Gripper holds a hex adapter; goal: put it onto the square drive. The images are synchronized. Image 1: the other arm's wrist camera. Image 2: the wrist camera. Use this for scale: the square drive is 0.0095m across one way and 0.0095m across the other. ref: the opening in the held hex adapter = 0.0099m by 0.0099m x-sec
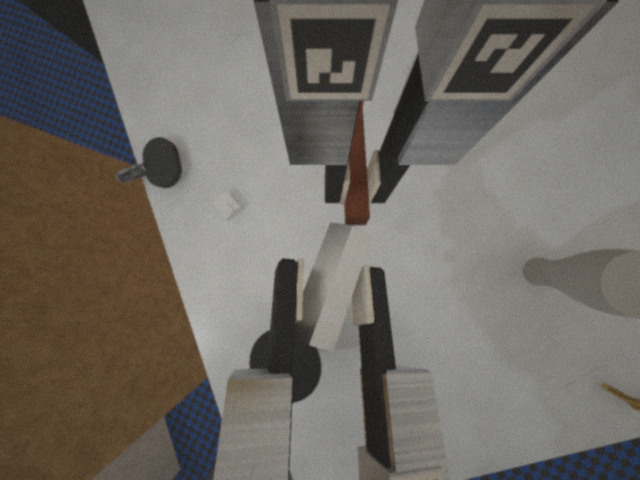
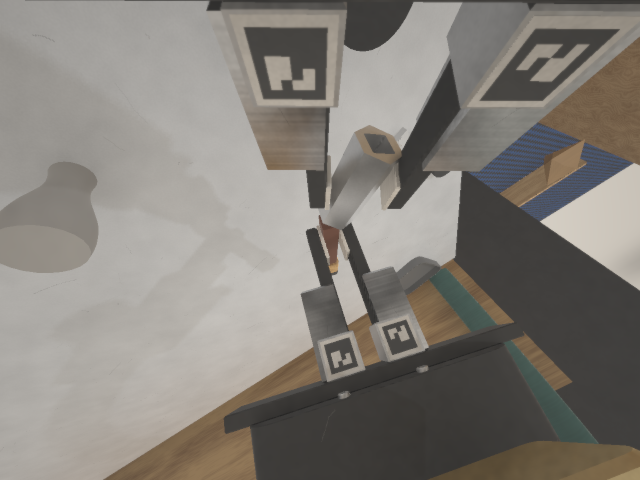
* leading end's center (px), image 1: (349,232)
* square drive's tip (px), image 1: (356,221)
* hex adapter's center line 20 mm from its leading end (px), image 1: (332,278)
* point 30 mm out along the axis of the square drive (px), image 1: (360,294)
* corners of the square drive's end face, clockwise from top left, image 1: (346,217), (370,217), (366,225), (344,225)
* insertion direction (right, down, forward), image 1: [0.00, -0.96, 0.29]
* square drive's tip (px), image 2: (329,220)
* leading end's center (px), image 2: (335,214)
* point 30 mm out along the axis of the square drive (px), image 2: (329,186)
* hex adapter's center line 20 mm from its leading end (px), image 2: (351,188)
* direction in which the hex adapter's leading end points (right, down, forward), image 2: [-0.30, 0.47, 0.83]
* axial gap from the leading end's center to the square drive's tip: 5.0 mm
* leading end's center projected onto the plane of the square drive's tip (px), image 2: (334,218)
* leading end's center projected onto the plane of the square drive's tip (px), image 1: (348,221)

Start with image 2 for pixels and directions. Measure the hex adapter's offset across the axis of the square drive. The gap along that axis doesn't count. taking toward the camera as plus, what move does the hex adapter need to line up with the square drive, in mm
+1.3 mm

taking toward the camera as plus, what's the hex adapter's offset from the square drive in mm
-1.3 mm
